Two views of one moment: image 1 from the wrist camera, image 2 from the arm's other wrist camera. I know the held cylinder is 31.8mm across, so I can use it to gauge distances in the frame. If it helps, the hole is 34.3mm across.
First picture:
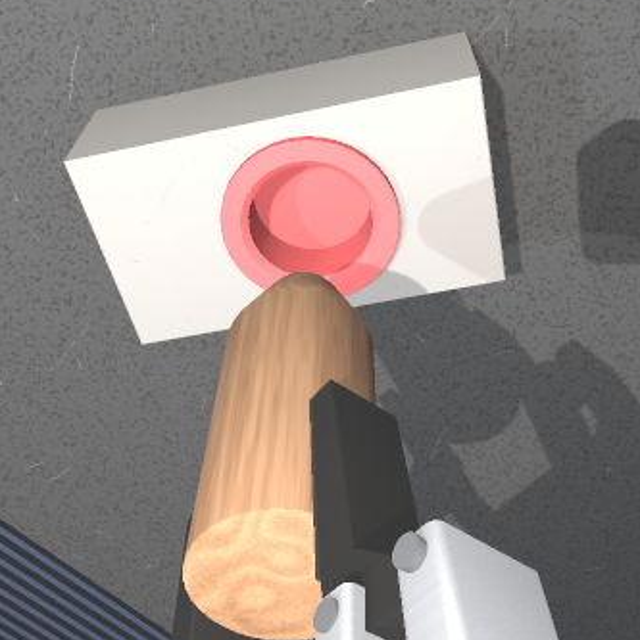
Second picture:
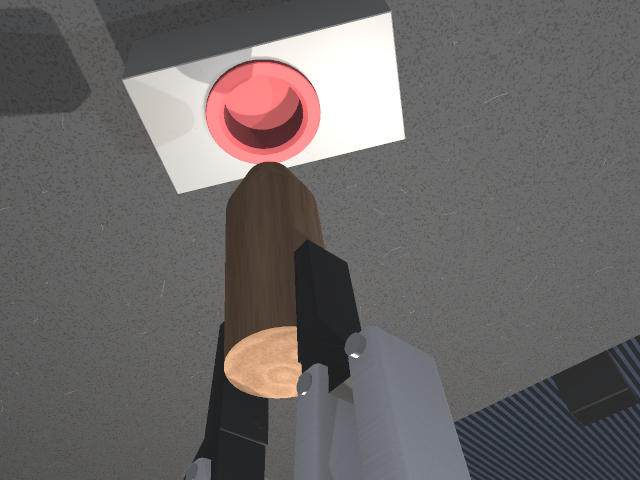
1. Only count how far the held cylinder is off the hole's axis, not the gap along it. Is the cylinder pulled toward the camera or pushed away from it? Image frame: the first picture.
pulled
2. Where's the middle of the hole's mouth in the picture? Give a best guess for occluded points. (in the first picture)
[310, 226]
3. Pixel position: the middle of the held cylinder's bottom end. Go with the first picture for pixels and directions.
[303, 304]
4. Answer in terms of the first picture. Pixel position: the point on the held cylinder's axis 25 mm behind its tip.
[298, 367]
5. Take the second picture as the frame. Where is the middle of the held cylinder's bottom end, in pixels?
[269, 180]
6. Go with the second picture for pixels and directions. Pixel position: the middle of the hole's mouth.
[264, 117]
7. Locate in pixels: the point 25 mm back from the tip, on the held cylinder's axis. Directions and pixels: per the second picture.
[273, 224]
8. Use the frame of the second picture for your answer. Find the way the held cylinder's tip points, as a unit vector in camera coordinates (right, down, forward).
[-0.12, -0.67, 0.73]
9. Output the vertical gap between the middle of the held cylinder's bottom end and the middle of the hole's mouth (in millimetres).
43.4
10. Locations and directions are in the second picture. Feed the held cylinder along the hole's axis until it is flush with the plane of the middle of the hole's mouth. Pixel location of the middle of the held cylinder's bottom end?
[263, 121]
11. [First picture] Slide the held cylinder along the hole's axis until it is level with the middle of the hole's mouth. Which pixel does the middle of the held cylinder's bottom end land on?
[310, 219]
